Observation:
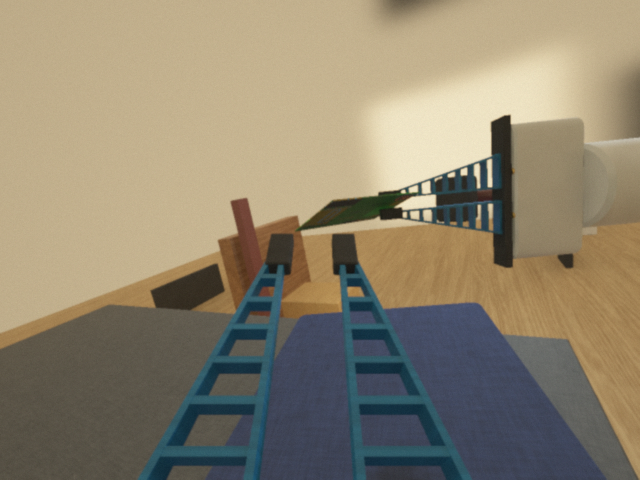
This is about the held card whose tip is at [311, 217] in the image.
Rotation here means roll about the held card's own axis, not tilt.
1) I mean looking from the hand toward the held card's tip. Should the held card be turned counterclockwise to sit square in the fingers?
yes

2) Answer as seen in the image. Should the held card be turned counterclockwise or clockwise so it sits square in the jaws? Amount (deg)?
22 deg clockwise

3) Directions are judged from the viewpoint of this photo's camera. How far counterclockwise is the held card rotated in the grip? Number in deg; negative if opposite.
+22

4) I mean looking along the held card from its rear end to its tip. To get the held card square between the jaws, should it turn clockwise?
no
